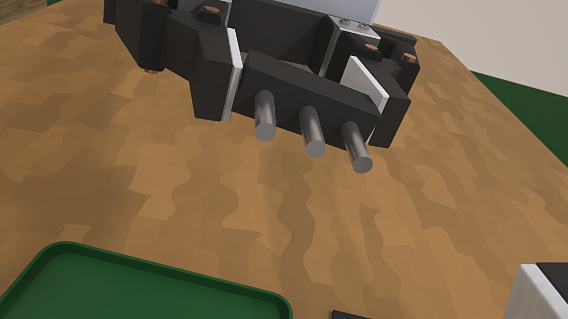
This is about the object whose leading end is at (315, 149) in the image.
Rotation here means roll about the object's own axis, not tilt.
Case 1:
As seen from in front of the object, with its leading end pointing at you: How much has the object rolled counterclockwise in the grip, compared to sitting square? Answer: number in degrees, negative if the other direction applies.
-7

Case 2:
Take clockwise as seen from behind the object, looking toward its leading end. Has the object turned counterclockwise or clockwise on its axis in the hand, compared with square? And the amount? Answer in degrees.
7° counterclockwise

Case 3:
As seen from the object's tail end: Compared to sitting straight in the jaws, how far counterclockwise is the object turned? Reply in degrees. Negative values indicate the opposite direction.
+7

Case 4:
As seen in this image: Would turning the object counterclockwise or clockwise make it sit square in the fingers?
Counterclockwise
